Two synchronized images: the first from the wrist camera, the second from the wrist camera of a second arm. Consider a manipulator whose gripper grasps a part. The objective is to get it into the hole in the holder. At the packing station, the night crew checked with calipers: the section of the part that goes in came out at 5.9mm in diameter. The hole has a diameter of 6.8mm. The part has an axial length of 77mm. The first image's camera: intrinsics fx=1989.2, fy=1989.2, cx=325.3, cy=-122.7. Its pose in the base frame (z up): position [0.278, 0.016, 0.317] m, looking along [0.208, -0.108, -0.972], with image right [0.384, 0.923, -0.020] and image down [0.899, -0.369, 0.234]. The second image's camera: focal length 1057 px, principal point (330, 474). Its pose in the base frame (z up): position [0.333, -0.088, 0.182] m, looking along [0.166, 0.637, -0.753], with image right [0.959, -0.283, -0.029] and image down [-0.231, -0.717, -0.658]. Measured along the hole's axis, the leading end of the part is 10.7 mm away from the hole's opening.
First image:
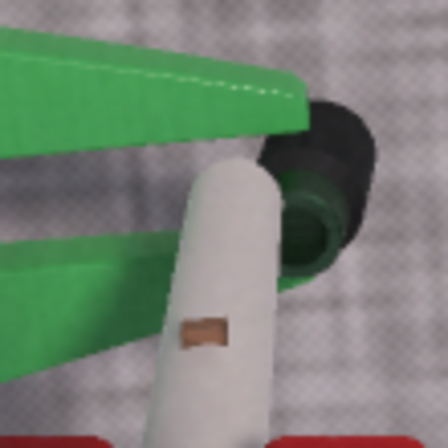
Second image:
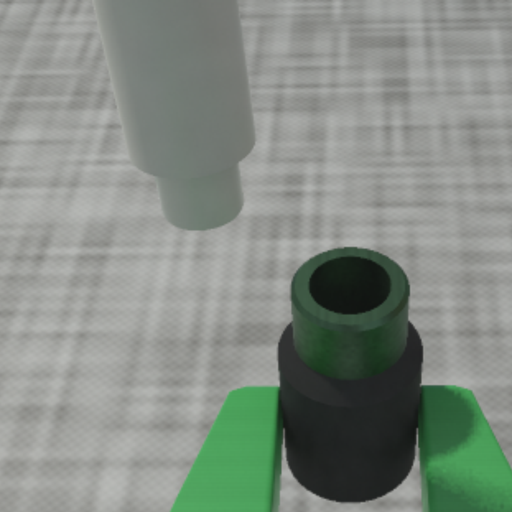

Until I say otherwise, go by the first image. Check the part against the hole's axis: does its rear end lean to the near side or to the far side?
near side

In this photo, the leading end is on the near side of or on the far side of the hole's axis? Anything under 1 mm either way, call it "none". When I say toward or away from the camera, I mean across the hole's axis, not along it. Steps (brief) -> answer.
The first image: leading end at (237, 185), hole at (295, 236)
The second image: leading end at (203, 207), hole at (349, 284)
Let g be the gap along the axis, d the offset away from the first image's camera, and s the offset to the right in the first image
s ≈ -7.1 mm
In the first image it looks -3.1 mm out along the axis: 0.44 g + 0.9 d + 0.04 s = -3.1
In the second image it looks 5.5 mm out along the axis: 0.72 g - 0.27 d + 0.64 s = 5.5
Solving: g = 10.8 mm, d = -8.4 mm
=> near side

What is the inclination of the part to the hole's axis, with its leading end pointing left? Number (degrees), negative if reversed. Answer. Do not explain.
+5

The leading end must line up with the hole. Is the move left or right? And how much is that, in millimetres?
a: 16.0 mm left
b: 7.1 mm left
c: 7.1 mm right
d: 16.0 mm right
c

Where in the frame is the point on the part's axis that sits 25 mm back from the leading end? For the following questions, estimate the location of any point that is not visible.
(224, 288)

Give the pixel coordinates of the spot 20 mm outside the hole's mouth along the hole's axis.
(268, 329)

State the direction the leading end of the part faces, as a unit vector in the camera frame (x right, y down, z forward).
[0.00, -0.19, 0.98]

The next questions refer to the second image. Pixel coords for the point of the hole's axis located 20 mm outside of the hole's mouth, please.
(349, 63)

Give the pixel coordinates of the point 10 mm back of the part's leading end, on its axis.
(179, 75)

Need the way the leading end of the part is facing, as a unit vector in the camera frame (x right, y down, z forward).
[0.07, 0.67, 0.73]

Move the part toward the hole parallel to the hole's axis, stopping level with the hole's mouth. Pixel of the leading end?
(219, 314)

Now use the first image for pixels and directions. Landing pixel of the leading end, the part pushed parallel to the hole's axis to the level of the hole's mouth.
(253, 142)

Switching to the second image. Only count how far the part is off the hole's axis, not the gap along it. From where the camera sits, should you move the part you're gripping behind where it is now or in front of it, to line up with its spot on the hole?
Behind

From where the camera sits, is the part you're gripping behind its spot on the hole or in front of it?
In front

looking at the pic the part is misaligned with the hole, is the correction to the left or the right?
to the right

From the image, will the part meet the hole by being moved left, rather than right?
No

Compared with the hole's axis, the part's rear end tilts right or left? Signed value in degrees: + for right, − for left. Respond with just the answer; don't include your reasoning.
-2

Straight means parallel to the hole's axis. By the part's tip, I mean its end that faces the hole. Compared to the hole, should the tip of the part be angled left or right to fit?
Left.
